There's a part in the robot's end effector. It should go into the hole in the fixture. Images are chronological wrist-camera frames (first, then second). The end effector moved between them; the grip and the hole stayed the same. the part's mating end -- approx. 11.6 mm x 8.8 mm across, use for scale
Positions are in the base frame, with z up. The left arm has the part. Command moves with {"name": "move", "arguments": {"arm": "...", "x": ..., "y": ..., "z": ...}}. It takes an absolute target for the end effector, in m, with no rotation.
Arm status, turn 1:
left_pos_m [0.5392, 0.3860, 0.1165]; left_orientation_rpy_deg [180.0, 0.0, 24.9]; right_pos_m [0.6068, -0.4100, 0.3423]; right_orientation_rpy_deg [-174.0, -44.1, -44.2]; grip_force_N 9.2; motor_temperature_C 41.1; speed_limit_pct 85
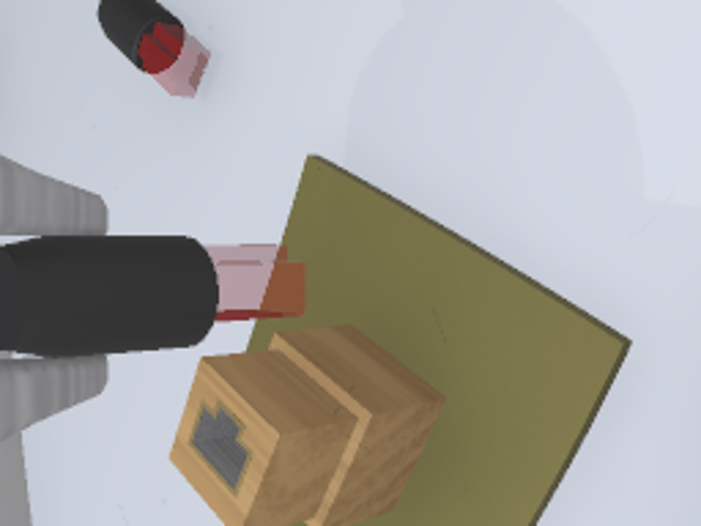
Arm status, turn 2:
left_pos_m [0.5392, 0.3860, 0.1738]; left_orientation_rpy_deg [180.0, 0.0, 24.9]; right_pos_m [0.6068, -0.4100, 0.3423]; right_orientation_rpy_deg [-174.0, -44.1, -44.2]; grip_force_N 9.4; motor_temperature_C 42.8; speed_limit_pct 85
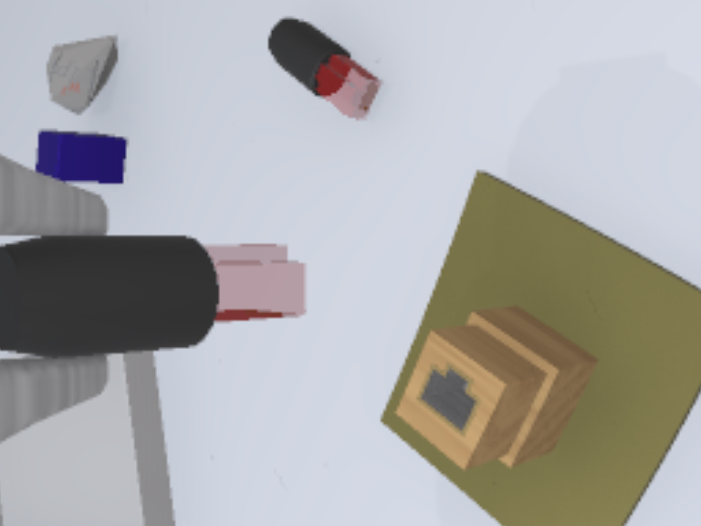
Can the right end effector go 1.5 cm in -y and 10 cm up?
{"name": "move", "arguments": {"arm": "right", "x": 0.6068, "y": -0.4250, "z": 0.4423}}
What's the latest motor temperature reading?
42.8 C
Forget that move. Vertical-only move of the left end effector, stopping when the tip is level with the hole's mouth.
{"name": "move", "arguments": {"arm": "left", "x": 0.5392, "y": 0.3860, "z": 0.1136}}
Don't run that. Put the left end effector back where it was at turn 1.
{"name": "move", "arguments": {"arm": "left", "x": 0.5392, "y": 0.3860, "z": 0.1165}}
